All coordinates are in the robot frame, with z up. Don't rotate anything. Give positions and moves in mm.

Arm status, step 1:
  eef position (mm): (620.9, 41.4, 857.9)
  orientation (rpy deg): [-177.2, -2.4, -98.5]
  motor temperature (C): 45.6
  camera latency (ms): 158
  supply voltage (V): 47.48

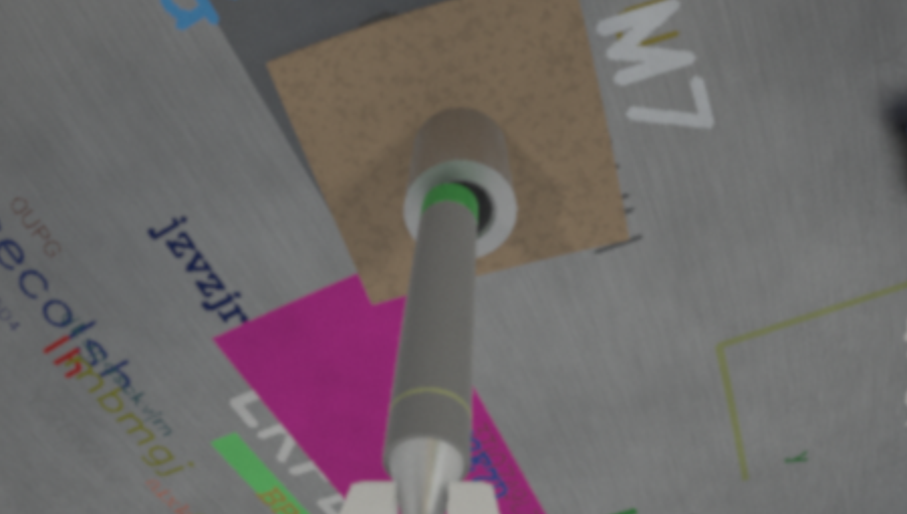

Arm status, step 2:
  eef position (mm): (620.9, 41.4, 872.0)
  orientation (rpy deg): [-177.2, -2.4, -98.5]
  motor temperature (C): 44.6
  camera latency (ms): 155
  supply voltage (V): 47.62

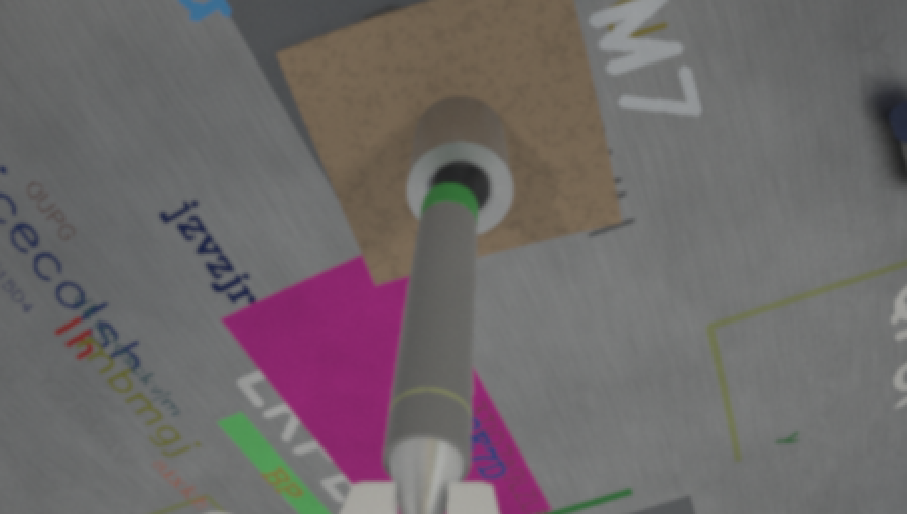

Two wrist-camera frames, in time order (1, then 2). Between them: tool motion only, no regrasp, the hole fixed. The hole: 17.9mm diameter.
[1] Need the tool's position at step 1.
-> (620.9, 41.4, 857.9)

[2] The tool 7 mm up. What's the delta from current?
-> (0.0, 0.0, 7.0)
